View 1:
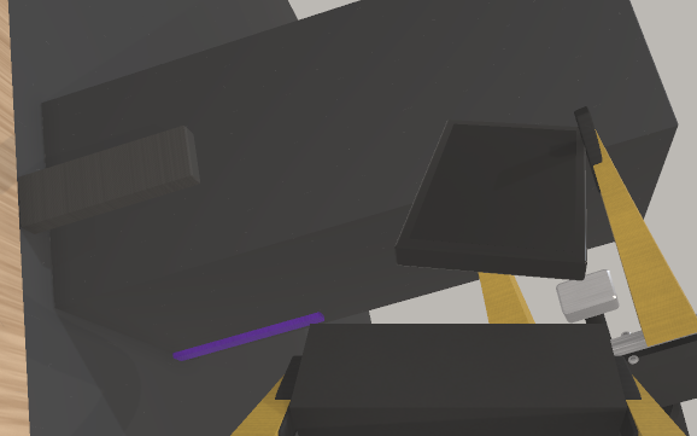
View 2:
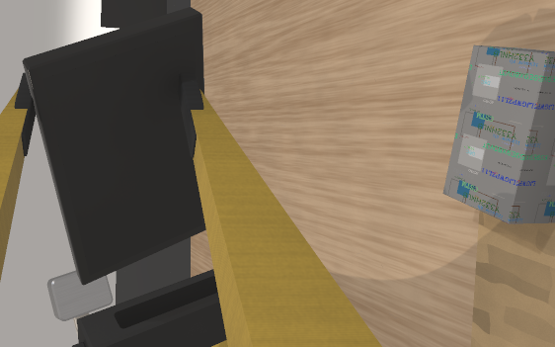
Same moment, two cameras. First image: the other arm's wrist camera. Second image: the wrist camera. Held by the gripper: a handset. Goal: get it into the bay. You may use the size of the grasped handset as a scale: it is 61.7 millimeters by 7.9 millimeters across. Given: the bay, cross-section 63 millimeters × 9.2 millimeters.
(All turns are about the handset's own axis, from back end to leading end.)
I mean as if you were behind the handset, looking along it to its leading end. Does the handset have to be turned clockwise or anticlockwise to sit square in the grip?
clockwise
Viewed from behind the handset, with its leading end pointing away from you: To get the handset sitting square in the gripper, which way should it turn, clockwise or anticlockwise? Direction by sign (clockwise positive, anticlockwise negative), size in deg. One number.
24
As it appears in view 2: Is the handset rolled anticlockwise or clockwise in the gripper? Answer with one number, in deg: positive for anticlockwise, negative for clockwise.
24
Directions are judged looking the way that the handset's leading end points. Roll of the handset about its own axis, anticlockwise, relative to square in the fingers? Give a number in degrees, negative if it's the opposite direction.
24
